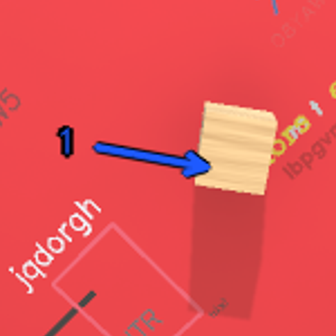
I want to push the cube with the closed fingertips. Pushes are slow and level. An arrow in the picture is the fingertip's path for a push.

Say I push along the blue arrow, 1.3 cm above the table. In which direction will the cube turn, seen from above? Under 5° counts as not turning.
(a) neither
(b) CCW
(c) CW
b
